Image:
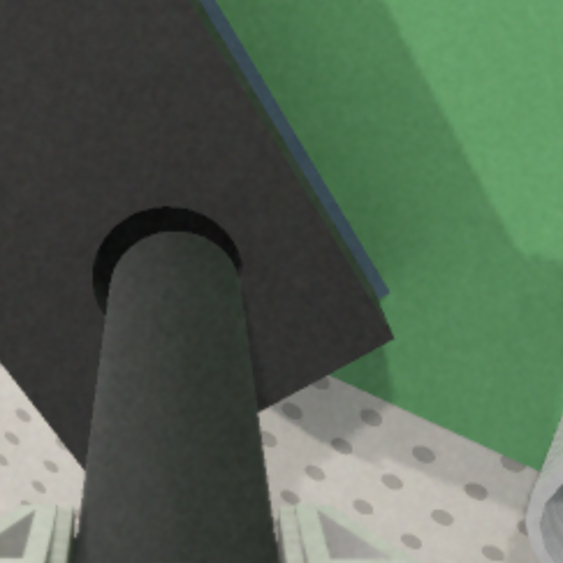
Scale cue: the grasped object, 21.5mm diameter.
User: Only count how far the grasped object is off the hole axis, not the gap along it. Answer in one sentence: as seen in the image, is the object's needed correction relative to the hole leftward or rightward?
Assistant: Its needed correction is leftward.
